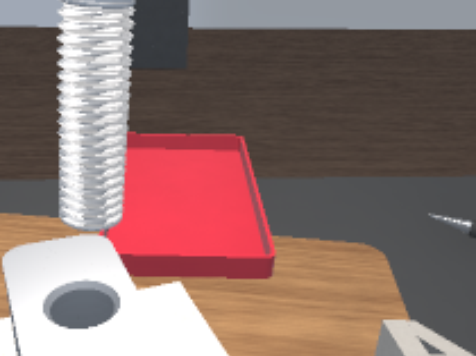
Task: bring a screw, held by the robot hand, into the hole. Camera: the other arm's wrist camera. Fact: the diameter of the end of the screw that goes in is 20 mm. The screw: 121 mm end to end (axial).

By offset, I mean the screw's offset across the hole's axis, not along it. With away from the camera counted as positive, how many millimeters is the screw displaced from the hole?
7 mm
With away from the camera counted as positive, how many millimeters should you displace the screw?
-7 mm
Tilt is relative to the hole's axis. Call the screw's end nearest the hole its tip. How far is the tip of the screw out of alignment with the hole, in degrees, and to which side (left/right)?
4 degrees, left
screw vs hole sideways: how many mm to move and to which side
5 mm, left
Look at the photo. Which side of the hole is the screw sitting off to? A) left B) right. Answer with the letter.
B
